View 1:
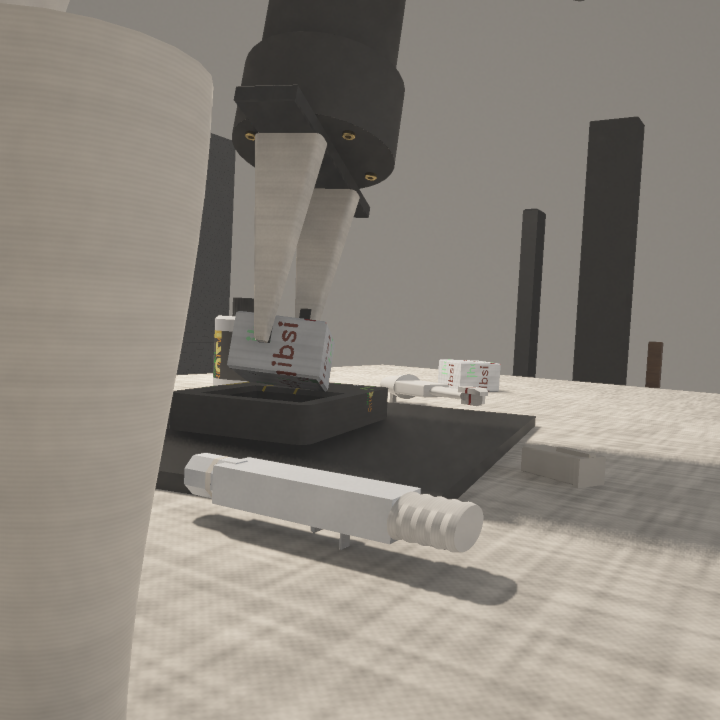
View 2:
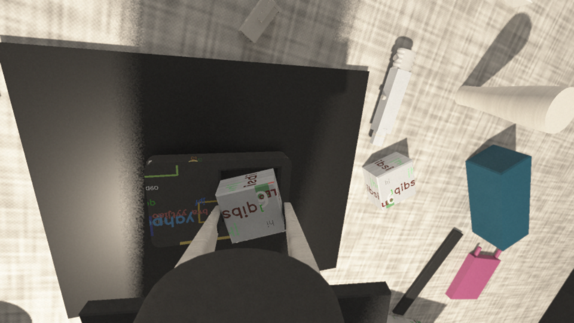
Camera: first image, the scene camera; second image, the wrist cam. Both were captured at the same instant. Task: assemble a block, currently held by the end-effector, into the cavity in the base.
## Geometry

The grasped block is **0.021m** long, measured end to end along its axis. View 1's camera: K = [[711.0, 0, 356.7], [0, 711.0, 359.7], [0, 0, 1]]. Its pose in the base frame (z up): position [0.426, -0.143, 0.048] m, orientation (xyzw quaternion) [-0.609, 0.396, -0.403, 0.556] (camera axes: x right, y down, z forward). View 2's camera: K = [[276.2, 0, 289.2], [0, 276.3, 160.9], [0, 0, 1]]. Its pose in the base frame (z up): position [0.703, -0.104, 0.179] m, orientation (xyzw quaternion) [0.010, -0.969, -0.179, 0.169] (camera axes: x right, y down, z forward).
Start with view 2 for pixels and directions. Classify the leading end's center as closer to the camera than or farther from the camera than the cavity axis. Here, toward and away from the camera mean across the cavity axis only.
Closer
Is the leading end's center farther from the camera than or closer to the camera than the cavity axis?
Closer
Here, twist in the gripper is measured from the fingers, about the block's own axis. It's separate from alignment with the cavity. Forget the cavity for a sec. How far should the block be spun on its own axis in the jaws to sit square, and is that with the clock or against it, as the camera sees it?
12.1 degrees with the clock
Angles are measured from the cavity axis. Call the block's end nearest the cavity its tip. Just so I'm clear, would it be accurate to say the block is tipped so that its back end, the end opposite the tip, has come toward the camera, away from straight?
Yes
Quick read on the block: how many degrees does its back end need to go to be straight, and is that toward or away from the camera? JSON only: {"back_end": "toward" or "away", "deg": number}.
{"back_end": "away", "deg": 5.6}
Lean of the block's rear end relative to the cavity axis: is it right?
No
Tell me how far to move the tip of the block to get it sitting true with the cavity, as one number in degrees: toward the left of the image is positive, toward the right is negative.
13.1°
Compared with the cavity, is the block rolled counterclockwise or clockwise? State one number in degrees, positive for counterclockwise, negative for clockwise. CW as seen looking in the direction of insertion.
16.8
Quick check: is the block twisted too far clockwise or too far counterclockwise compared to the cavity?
counterclockwise
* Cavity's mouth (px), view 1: [276, 393]
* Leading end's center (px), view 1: [279, 380]
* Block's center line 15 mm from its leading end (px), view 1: [286, 342]
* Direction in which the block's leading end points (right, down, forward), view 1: [-0.14, 0.97, -0.18]
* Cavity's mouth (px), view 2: [250, 196]
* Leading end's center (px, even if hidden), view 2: [253, 197]
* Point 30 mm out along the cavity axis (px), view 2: [260, 220]
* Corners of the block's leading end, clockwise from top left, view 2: [222, 180], [272, 169], [283, 212], [236, 222]
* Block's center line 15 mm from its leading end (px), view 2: [252, 208]
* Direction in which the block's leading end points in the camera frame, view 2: [-0.08, -0.35, 0.93]
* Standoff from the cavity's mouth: 5.1 mm
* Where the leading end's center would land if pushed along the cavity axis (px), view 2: [252, 193]
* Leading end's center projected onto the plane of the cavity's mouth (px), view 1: [279, 393]
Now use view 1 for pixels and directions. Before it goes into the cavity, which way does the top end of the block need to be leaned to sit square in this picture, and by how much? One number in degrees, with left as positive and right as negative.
6.5°
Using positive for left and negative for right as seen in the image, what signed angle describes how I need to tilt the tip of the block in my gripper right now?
-6.5°
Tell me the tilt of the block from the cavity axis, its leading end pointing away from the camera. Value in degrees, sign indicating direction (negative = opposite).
-12.7
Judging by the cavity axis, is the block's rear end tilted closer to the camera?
No
